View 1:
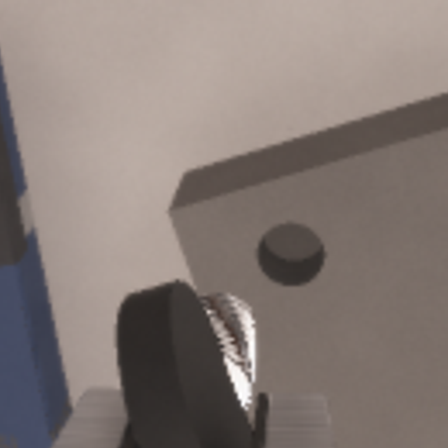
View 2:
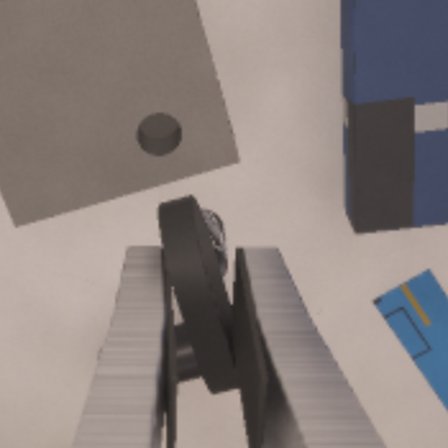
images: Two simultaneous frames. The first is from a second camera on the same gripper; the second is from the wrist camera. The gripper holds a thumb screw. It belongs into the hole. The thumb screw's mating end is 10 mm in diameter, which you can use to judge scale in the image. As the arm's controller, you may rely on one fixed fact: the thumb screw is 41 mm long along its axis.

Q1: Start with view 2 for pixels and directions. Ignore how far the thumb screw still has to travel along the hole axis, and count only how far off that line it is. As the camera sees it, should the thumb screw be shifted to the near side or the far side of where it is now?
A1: the near side
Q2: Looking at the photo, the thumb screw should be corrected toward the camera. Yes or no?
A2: Yes
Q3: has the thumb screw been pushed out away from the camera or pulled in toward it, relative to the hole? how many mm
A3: pushed out away from the camera, 6 mm
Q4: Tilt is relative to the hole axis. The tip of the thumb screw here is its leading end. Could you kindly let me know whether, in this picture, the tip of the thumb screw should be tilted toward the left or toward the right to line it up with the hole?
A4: The tip should be tilted toward the left.
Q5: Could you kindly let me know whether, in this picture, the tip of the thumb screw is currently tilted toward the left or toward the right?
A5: The tip is tilted toward the right.
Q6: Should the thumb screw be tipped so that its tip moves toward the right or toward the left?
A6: Its tip should move toward the left.
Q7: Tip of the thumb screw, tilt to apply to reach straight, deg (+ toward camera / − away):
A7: 2°
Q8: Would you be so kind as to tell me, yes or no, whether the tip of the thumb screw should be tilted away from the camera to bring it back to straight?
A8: No
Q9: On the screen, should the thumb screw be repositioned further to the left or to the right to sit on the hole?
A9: It should be repositioned further to the left.
